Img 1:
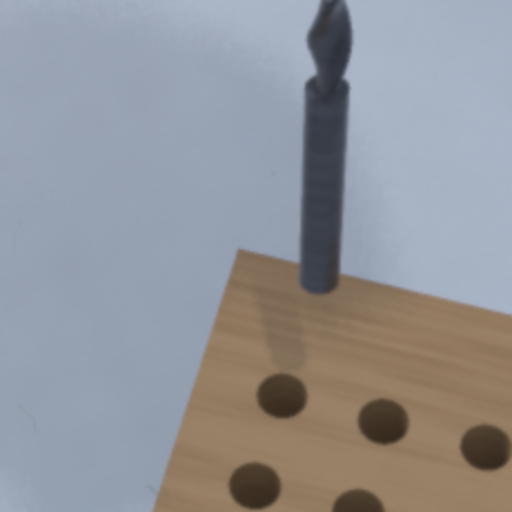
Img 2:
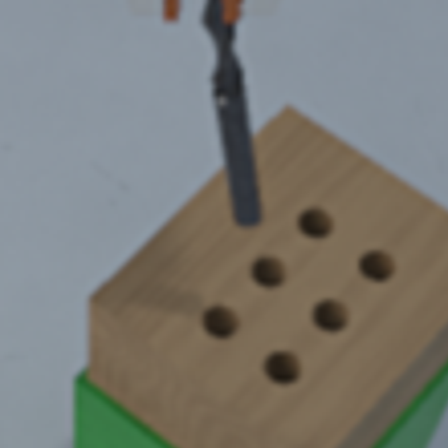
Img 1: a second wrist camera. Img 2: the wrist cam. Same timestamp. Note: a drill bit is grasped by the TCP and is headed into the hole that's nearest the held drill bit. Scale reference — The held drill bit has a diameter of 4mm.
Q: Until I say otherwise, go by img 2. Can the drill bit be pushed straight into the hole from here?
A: No. Swing the drill bit's back end 11 degrees right, pivoting on its leading end. Shift the drill bit 1.3 mm left and 2.2 mm closer to the camera. Then push it straight in.
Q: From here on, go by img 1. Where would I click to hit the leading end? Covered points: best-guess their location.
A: (319, 282)
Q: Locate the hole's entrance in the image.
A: (282, 395)
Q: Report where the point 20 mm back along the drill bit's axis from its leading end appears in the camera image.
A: (325, 131)
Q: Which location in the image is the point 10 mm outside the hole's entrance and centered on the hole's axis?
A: (286, 350)
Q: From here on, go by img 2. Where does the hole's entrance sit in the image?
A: (220, 321)
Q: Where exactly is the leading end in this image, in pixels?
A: (248, 217)
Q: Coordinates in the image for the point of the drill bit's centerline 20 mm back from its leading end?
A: (233, 120)
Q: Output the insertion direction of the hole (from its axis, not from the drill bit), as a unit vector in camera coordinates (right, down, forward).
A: [0.01, 0.48, 0.88]
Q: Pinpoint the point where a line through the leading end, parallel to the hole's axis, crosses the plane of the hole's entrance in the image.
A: (231, 310)
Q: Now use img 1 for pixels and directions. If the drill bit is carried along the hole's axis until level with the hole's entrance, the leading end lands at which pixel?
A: (305, 401)
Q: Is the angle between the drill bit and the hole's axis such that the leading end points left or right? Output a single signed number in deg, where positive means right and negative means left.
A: 3
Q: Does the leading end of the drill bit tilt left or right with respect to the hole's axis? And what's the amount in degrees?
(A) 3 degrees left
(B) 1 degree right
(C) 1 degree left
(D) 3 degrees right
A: D
